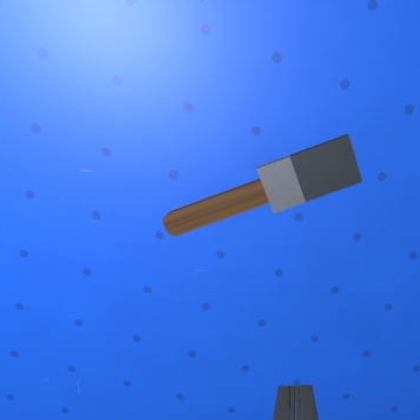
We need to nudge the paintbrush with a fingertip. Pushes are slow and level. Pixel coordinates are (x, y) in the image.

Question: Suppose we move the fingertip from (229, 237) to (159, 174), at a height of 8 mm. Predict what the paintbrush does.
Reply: It slides, and turns clockwise by about 30° (seen from above).
